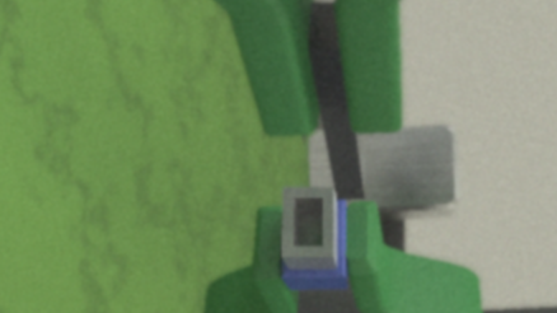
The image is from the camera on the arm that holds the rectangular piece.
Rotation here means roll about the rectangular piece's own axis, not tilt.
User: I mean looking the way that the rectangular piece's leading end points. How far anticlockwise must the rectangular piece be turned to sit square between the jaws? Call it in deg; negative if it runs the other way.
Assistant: 0

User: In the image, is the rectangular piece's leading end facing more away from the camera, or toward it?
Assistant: away
